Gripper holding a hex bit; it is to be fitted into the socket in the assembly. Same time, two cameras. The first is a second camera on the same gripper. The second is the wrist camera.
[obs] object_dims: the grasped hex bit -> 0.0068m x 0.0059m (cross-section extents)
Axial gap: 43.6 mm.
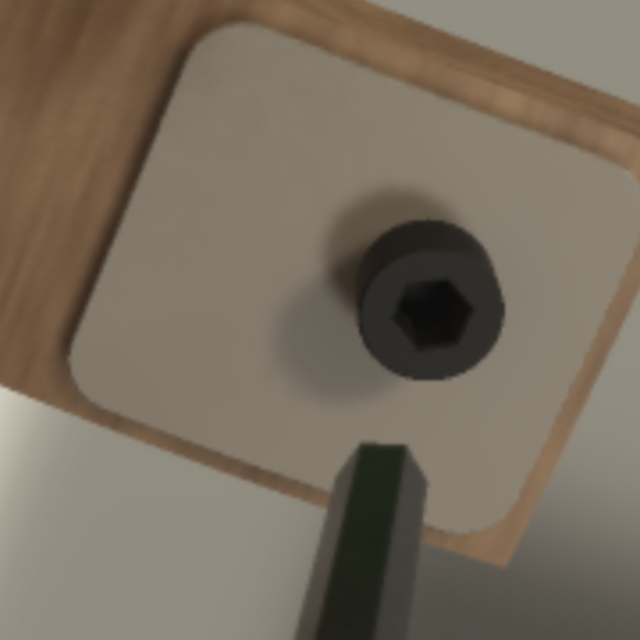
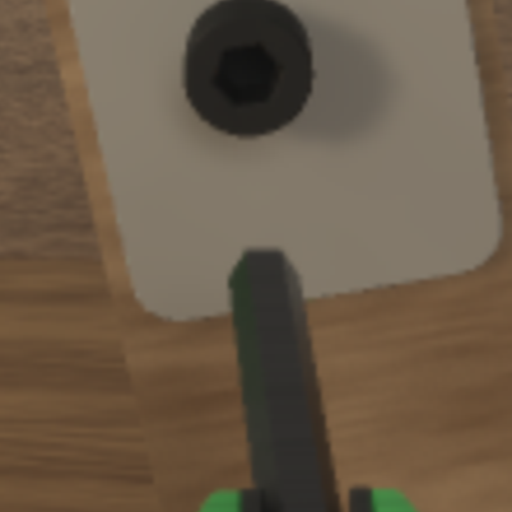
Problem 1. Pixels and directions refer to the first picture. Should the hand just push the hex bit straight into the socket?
No. Swing the hex bit's back end 7 degrees right, pivoting on its tip. Turn it 10 degrees counterclockwise, as seen from its back end. Move the hex bit 6 mm right and 4 mm farther from the camera. Then push it straight in.
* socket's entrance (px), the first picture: (431, 315)
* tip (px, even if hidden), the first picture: (382, 477)
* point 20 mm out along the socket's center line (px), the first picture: (446, 391)
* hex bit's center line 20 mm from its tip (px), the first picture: (357, 604)
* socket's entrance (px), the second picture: (248, 76)
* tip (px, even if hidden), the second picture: (263, 275)
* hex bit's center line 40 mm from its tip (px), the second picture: (297, 501)
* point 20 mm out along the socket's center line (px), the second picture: (249, 130)
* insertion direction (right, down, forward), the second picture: [-0.01, -0.49, 0.87]
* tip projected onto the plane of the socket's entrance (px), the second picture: (259, 135)
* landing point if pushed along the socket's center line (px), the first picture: (364, 290)
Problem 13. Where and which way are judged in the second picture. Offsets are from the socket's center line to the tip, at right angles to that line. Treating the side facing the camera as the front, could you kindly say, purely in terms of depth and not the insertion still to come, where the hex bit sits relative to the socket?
Behind it
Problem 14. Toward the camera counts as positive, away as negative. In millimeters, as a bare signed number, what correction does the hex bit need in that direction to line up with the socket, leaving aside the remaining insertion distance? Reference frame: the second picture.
7
